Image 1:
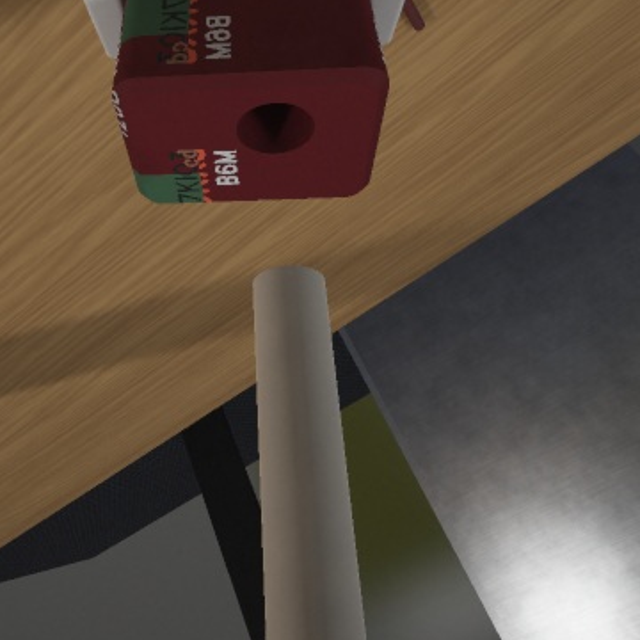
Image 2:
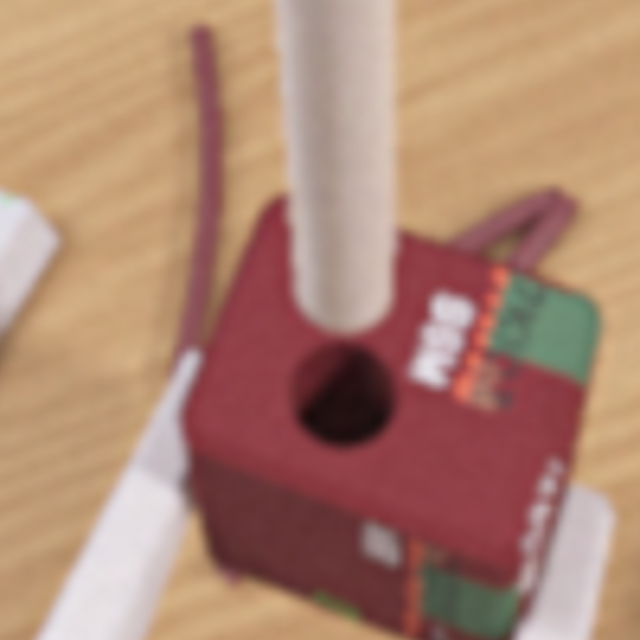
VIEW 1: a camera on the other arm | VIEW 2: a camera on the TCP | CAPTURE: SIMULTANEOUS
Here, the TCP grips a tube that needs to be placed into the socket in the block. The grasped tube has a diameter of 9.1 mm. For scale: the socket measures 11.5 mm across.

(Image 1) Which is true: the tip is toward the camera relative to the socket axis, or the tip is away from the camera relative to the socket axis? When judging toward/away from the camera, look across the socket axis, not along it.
Away
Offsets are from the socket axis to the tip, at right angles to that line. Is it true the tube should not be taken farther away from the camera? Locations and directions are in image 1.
Yes
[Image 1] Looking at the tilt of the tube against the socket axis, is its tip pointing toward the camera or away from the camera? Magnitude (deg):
0.0°
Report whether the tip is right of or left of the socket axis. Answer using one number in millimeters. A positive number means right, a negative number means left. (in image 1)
0.2
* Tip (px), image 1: (288, 282)
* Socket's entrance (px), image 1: (275, 129)
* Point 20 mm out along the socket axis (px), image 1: (284, 249)
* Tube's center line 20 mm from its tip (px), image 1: (301, 455)
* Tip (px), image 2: (344, 285)
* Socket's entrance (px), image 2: (343, 394)
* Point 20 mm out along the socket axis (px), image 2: (340, 321)
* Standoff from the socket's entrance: 23.4 mm
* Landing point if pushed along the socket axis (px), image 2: (347, 373)
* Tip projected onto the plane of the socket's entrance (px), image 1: (277, 138)
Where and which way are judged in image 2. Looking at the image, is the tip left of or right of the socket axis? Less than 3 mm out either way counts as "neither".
neither
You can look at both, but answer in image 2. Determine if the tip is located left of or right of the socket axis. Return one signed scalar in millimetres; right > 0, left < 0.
0.5
